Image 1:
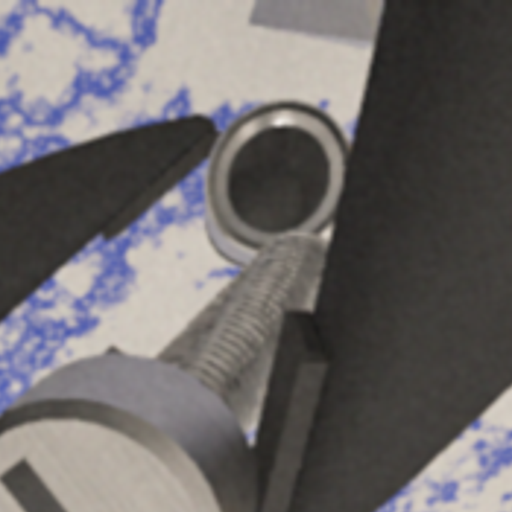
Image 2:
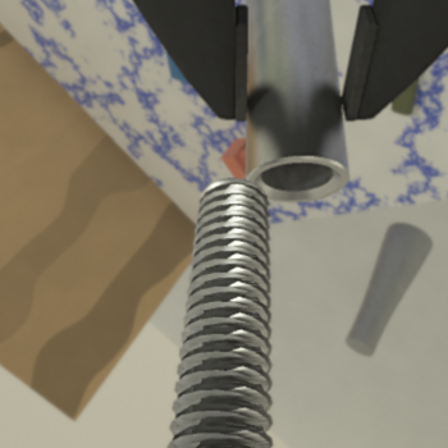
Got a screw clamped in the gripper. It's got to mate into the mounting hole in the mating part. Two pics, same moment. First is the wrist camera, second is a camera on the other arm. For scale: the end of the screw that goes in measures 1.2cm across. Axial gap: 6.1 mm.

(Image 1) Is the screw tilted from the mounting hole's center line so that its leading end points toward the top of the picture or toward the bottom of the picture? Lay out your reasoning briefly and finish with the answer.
Leading end at [297, 278]
50 mm back along its center line: [187, 411]
If it were straight, that would be at [340, 271]
The difference has a component of 143.0 px toward the bottom of the picture
At about 11.38 px/mm, that's 143.0 / 11.38 = 12.6 mm
Its back end leans asin(12.6 / 50) = 15° that way, so its leading end points toward the top of the picture
Answer: Up

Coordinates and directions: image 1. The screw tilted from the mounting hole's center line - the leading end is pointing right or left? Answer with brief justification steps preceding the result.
Leading end at [297, 278]
50 mm back along its center line: [187, 411]
If it were straight, that would be at [340, 271]
The difference has a component of 139.3 px left
At about 11.23 px/mm, that's 139.3 / 11.23 = 12.4 mm
Its back end leans asin(12.4 / 50) = 14° that way, so its leading end points right
Answer: Right

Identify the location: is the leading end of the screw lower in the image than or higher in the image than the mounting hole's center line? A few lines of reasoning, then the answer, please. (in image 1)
Leading end at [297, 278], mounting hole at [278, 178]
Gap along the axis ≈ 6.1 mm
Pushed straight in, it lands at [294, 279]
Its miss has a component of 101.1 px toward the bottom of the picture
Scale that way ≈ 8.23 px/mm
Offset = 101.1 / 8.23 = 12.3 mm
Answer: Lower

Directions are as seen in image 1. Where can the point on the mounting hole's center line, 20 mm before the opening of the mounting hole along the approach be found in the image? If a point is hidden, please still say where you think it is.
[289, 162]

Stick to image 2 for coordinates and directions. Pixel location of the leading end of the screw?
[234, 201]

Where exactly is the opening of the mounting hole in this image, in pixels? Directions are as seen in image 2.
[297, 182]

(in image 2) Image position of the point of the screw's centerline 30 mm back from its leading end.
[224, 374]

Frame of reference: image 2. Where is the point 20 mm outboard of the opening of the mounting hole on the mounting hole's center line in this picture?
[304, 292]

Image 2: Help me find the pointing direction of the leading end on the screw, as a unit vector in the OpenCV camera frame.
[0.04, -0.68, 0.73]

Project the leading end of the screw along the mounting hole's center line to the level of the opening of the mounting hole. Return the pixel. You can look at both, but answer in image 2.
[234, 169]
